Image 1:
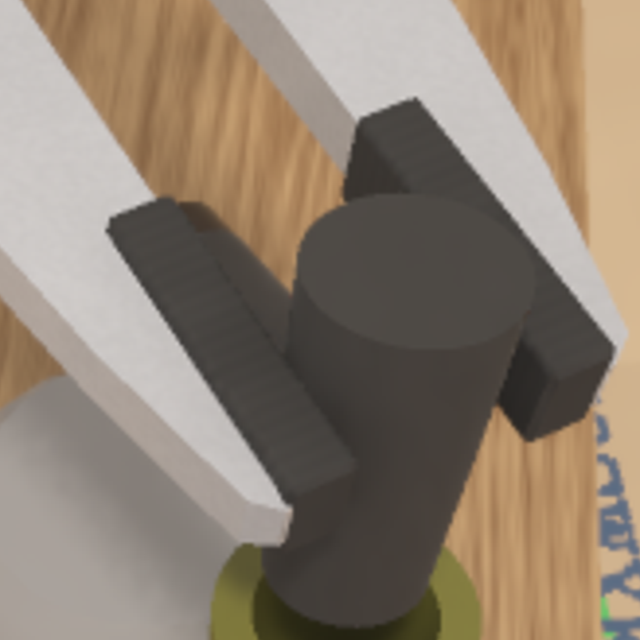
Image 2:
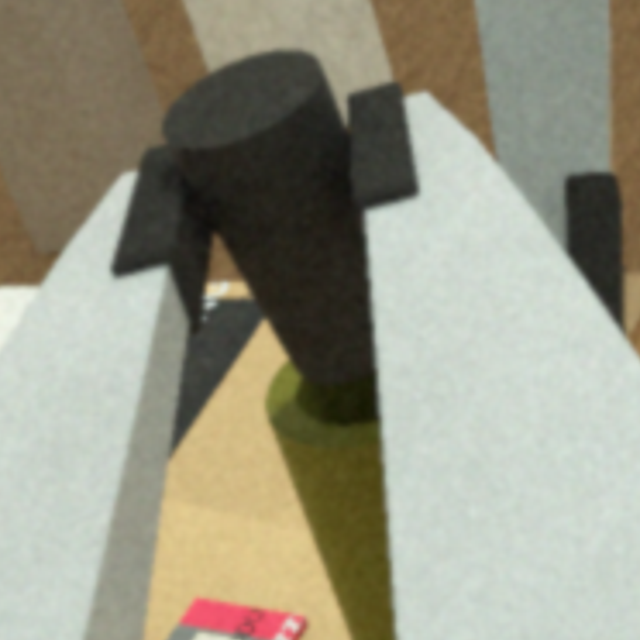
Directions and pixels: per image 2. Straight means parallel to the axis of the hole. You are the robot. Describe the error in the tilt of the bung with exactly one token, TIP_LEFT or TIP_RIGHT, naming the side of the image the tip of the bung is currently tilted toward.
TIP_RIGHT
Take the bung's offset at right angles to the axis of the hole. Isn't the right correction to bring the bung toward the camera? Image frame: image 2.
No
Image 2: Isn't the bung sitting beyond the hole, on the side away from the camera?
No
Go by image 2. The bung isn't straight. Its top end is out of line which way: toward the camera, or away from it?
toward
